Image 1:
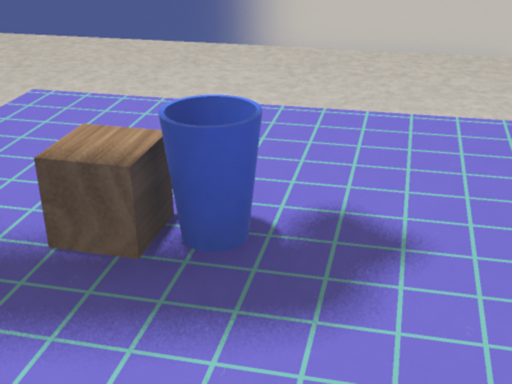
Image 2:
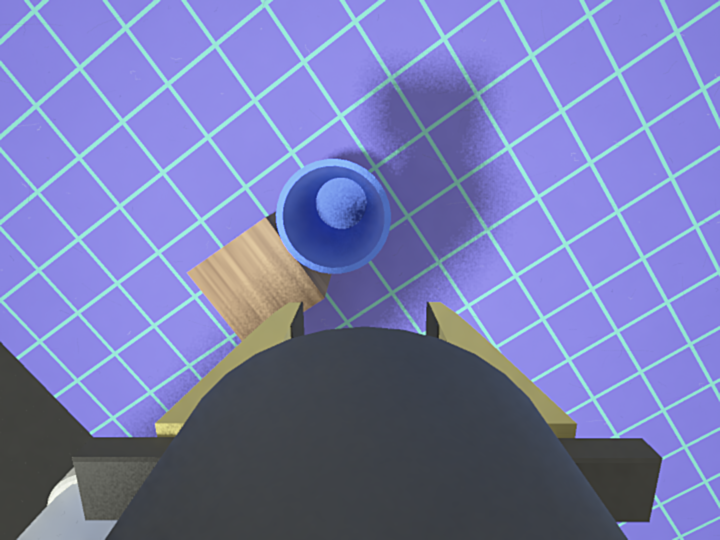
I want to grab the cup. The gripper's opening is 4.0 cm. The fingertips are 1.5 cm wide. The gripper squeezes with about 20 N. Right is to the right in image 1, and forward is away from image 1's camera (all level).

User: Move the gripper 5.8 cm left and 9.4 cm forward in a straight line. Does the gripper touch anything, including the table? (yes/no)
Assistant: no
